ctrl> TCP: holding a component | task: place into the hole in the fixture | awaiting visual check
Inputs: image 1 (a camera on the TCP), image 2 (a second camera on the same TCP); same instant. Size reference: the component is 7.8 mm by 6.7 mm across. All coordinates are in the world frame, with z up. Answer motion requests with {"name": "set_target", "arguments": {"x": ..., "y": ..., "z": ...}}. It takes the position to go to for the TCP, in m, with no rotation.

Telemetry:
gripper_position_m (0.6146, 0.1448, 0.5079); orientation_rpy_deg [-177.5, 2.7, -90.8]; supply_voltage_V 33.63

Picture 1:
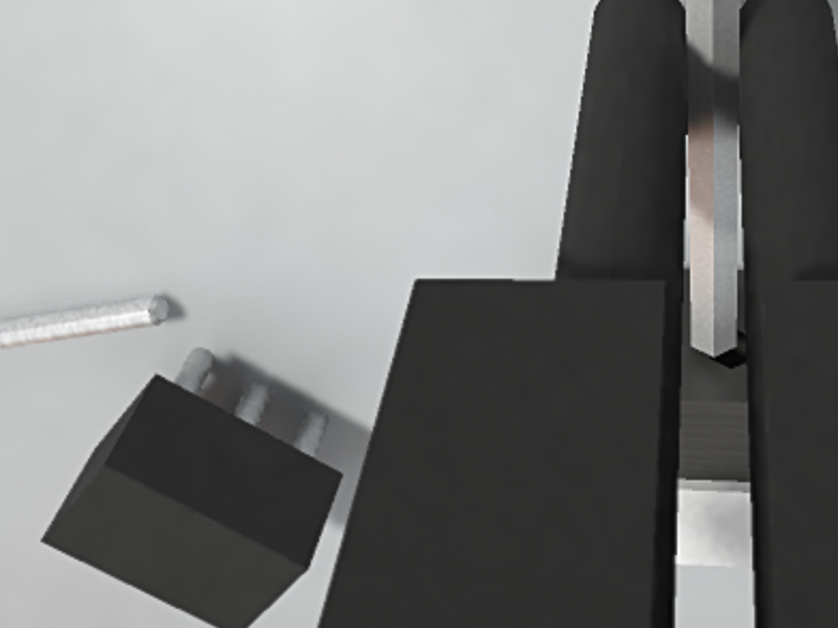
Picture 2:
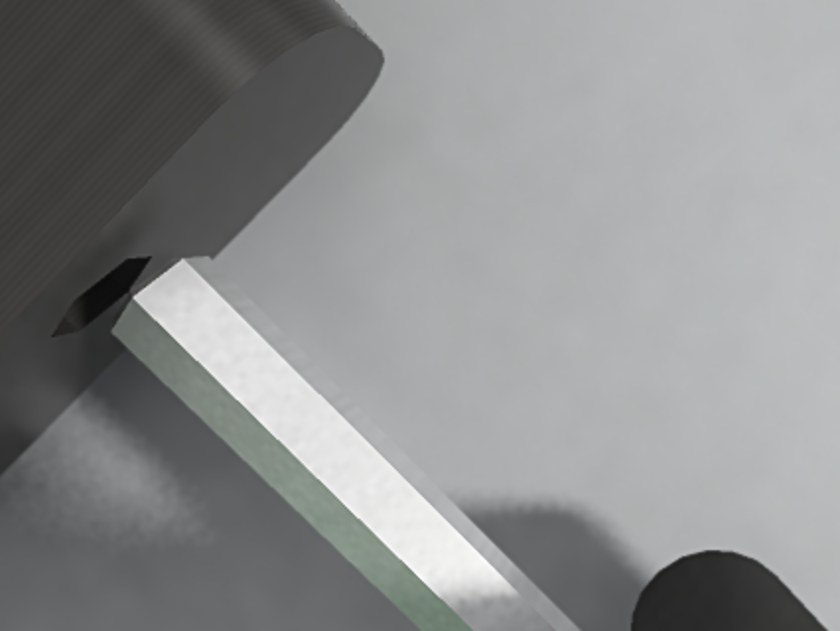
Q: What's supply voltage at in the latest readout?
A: 33.63 V

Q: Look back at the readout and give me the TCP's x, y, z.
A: (0.6146, 0.1448, 0.5079)

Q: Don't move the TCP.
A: {"name": "set_target", "arguments": {"x": 0.6146, "y": 0.1448, "z": 0.5079}}
